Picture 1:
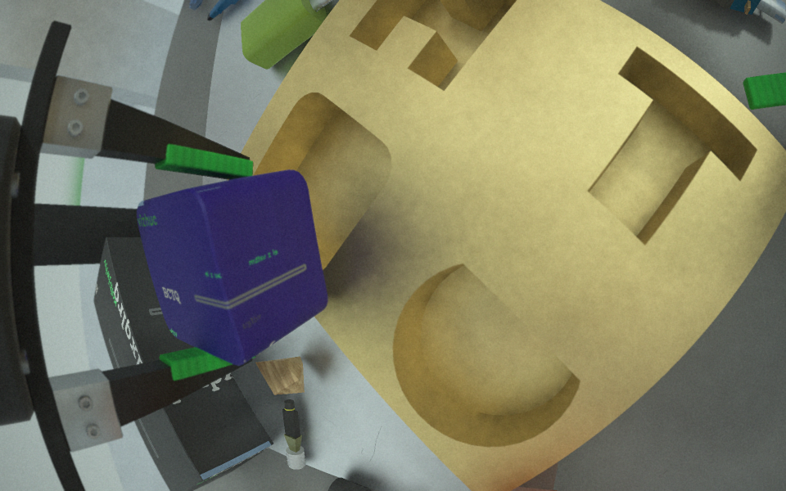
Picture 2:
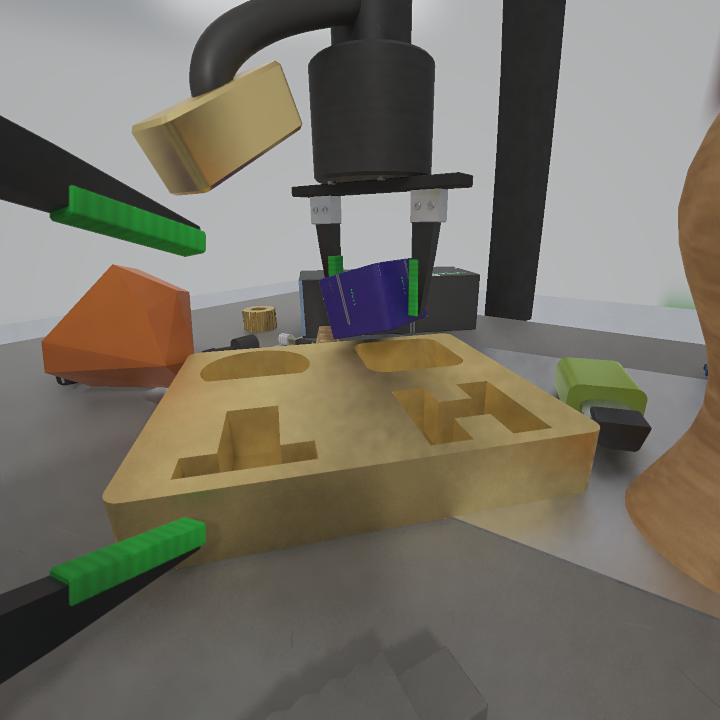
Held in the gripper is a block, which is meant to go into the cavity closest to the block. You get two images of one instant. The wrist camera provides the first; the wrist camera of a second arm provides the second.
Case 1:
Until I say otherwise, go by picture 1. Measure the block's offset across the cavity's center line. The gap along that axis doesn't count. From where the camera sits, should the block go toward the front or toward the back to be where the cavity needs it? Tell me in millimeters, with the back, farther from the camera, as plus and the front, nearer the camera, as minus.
-6 mm

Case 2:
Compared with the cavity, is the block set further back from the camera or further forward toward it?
Further back

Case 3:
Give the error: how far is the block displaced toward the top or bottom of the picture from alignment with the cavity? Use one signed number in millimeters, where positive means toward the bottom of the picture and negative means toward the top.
+25 mm

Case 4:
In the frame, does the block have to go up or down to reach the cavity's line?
It has to go up in the frame.

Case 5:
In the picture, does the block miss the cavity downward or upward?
It misses downward in the picture.

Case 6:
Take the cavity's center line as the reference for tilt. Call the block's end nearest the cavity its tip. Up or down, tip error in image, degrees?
Up 15°

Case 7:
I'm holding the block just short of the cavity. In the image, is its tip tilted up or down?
Up

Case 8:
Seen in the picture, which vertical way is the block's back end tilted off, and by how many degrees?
Down, 15°
